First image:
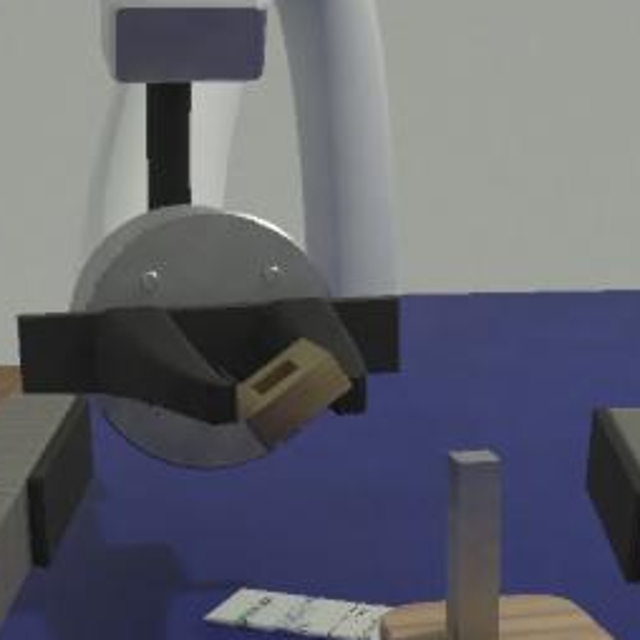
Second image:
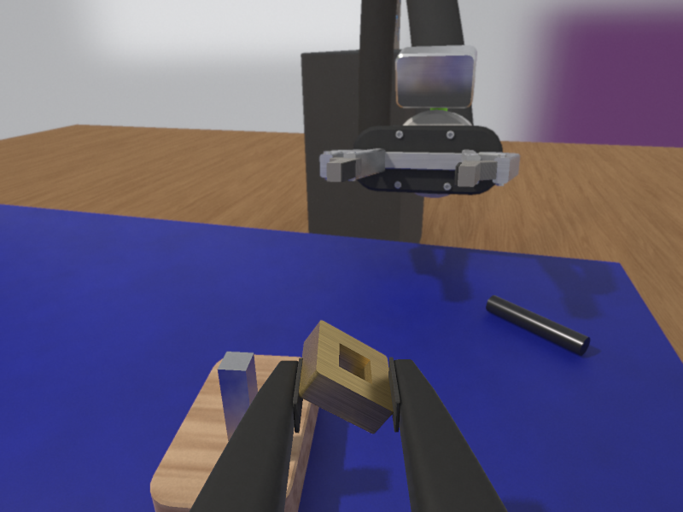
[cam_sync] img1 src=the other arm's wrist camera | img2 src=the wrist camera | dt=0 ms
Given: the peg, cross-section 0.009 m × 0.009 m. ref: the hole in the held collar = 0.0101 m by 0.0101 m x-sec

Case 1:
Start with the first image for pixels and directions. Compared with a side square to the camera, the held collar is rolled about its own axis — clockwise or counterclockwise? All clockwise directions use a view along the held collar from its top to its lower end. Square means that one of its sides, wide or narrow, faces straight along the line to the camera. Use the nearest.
counterclockwise
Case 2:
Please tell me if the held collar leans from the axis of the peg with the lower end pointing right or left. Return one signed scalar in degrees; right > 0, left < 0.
+32
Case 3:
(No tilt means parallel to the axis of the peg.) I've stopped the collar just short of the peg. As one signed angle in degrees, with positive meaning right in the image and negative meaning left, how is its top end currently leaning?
-32°
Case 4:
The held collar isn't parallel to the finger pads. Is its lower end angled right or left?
right
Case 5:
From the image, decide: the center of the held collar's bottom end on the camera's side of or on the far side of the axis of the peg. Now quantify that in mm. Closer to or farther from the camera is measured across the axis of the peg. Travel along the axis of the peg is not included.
10 mm to the far side
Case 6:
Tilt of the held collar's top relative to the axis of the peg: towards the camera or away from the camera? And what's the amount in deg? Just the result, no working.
13° towards
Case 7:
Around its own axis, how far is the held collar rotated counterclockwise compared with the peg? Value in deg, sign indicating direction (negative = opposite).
+6
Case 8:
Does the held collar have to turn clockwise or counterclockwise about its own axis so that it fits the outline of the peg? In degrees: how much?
6° clockwise
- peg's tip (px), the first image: [474, 456]
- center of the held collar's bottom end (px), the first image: [297, 408]
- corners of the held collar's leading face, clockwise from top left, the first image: [244, 428], [323, 367], [354, 386], [269, 452]
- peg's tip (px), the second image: [236, 360]
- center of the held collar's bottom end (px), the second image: [336, 385]
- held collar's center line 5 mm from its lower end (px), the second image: [347, 372]
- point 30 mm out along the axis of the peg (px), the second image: [225, 276]
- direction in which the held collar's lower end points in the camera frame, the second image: [-0.55, 0.77, 0.33]
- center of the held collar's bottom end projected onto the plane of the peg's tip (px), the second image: [337, 410]
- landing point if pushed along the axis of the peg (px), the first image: [298, 445]
